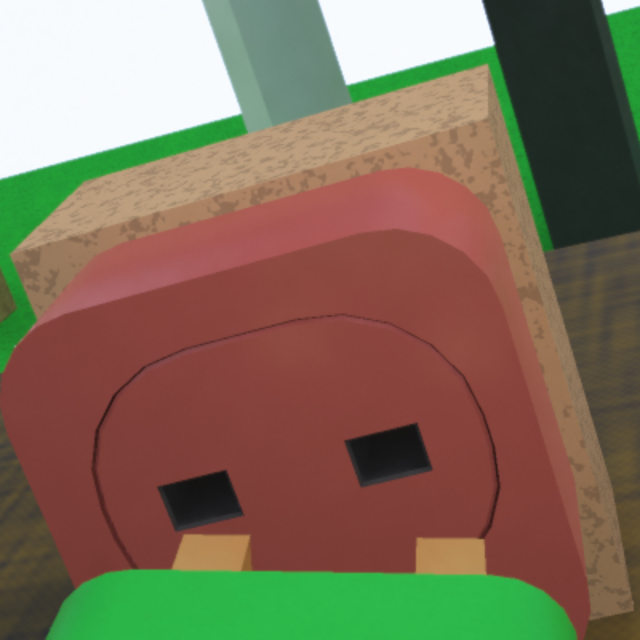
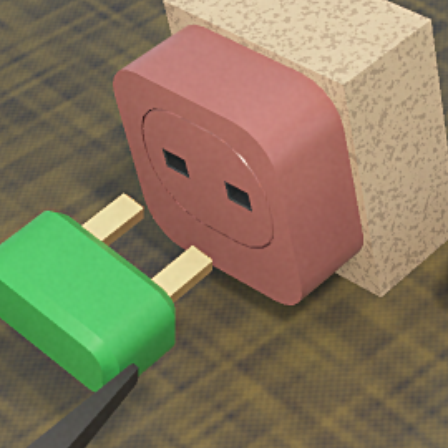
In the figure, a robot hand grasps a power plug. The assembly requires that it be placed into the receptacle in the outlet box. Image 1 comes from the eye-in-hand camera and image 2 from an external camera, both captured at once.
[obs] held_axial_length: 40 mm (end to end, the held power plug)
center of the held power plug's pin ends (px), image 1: (334, 552)
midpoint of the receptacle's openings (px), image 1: (293, 478)
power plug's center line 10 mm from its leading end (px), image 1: (324, 616)
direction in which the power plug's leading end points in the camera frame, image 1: [0.04, -0.31, 0.95]
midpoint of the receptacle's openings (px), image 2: (206, 179)
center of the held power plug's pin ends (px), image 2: (169, 230)
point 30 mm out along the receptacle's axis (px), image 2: (113, 248)
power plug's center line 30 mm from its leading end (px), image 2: (74, 307)
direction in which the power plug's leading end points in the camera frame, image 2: [0.58, -0.57, 0.58]
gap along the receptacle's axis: 18.8 mm
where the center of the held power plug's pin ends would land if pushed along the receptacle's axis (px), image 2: (226, 187)
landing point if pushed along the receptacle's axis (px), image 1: (353, 454)

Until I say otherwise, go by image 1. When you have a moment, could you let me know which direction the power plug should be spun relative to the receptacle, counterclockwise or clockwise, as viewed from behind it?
Counterclockwise

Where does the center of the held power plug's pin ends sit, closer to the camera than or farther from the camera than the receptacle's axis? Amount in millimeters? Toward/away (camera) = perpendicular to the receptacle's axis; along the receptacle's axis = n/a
closer, 4.7 mm

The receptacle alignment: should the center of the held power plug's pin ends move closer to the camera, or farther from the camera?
farther

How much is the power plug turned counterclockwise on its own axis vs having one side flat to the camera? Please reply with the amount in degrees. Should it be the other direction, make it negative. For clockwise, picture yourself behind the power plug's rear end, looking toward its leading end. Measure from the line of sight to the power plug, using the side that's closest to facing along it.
8

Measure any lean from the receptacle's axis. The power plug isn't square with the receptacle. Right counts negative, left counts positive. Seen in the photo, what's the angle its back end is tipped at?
-2°
